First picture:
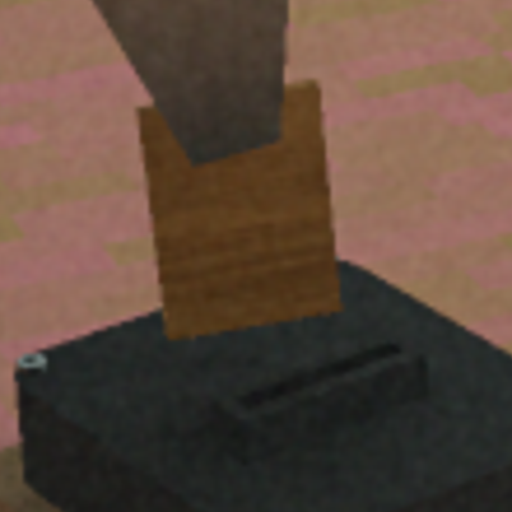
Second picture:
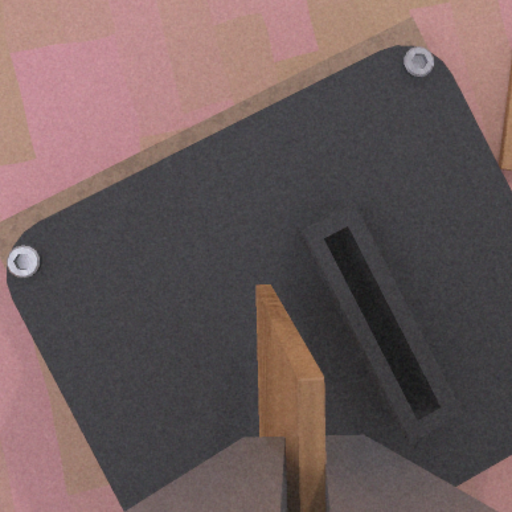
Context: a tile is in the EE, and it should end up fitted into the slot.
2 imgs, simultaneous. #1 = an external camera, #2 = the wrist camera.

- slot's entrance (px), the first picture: (319, 374)
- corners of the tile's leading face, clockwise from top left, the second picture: (255, 284), (270, 284), (275, 478), (260, 480)

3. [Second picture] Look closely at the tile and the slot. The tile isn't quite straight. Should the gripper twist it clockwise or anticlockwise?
anticlockwise
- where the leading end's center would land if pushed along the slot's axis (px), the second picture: (265, 380)

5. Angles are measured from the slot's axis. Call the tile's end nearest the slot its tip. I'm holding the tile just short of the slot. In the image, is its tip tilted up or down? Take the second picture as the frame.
Up

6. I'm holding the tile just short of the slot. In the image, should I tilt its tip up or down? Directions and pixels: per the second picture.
Down
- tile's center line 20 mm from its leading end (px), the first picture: (243, 233)
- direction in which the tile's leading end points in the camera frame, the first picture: [0.07, 0.80, 0.60]
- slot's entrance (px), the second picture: (382, 323)
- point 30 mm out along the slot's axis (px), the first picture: (314, 230)

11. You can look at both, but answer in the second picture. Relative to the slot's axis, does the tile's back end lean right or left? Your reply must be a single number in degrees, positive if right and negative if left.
4
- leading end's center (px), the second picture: (265, 382)
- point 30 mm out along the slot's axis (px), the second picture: (433, 364)
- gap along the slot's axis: 1.4 mm

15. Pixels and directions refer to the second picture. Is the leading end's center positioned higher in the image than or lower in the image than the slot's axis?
lower

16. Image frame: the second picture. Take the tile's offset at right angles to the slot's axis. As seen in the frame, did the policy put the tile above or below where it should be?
Below
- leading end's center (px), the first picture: (254, 323)
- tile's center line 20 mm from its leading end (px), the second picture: (278, 430)
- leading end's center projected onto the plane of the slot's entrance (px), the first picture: (254, 329)
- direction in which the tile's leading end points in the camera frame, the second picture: [-0.15, -0.05, 0.99]

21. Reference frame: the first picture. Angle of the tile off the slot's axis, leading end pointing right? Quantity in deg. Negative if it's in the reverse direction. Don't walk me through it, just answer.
3

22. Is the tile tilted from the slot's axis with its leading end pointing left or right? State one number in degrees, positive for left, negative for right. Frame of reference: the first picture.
-3

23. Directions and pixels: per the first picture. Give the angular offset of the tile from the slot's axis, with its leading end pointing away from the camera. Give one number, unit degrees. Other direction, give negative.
4

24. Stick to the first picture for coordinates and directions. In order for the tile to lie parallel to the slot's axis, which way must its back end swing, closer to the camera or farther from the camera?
farther
